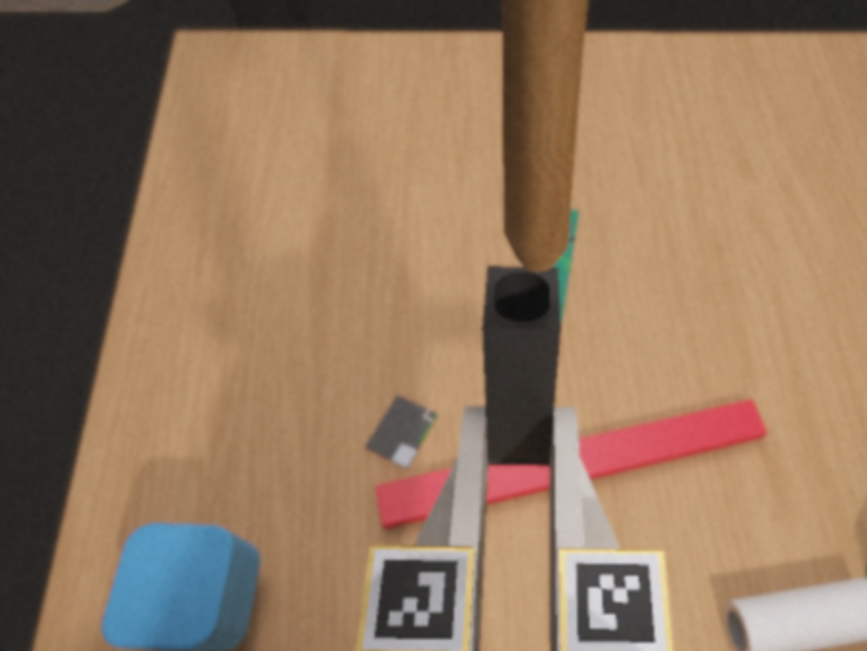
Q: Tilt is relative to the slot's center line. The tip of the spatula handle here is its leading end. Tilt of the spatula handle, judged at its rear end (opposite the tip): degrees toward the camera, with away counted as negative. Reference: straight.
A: -3°
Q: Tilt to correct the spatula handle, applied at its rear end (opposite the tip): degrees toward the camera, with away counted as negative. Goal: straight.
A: 3°
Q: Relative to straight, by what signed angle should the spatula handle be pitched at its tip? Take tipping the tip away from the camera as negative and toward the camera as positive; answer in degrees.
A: -3°
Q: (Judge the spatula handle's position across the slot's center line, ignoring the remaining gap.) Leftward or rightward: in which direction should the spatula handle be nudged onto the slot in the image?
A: Leftward
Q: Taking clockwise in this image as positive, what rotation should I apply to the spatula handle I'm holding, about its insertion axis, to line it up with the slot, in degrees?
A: +28°
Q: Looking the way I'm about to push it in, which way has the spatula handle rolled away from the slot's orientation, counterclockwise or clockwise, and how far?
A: Counterclockwise, 28°.
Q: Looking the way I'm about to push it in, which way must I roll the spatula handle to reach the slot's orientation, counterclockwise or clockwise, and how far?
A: Clockwise, 28°.
